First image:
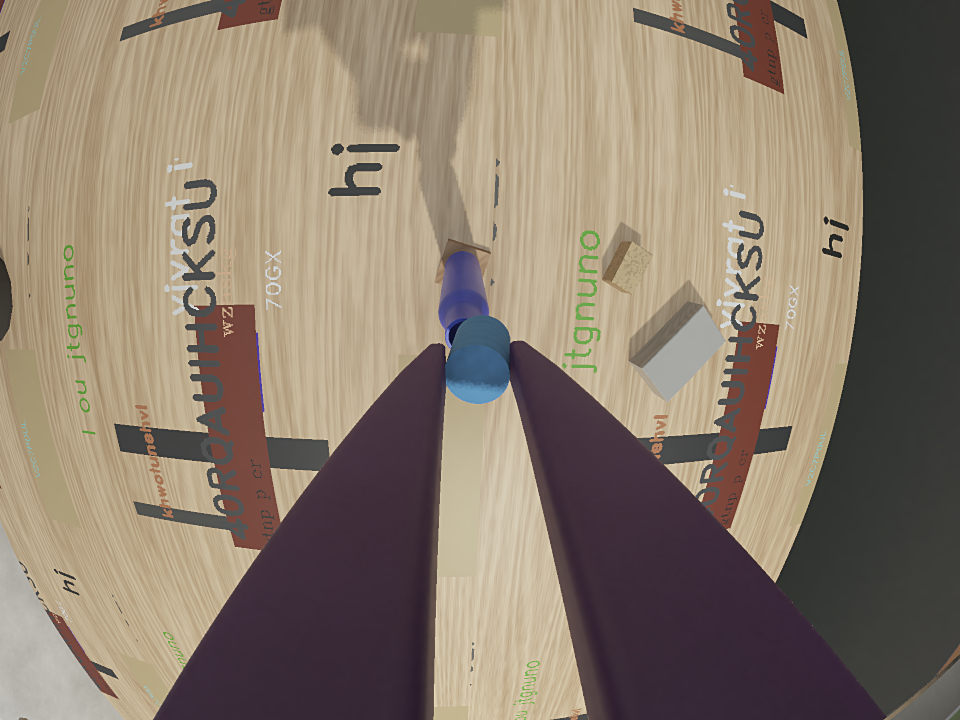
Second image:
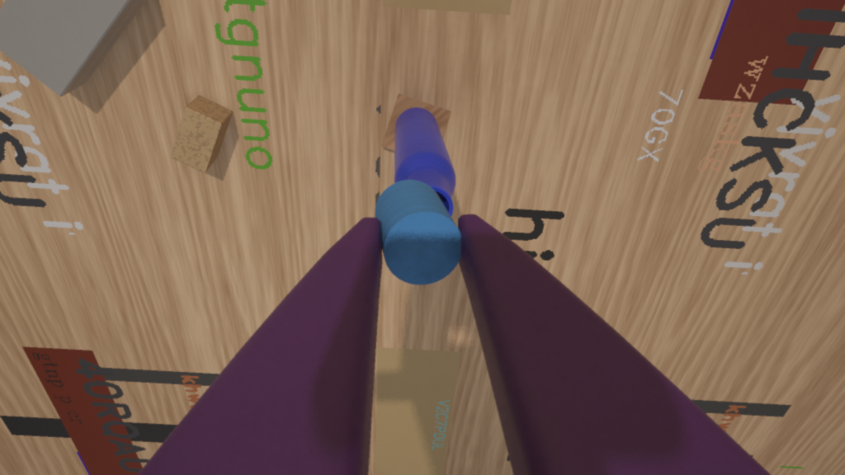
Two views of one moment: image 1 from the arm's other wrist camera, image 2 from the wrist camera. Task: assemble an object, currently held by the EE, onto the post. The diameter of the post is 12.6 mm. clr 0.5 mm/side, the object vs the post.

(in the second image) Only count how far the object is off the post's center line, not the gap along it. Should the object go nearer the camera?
No
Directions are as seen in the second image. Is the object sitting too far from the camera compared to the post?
No
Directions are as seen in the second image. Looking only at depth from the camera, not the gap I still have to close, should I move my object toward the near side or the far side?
Toward the far side.
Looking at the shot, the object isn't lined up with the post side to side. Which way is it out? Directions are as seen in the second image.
Left
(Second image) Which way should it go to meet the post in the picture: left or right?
Right
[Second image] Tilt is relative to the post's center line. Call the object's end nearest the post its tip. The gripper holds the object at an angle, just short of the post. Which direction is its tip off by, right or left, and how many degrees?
Left, 6.8 degrees
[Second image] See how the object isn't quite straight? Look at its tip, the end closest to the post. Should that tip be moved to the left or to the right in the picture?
Right
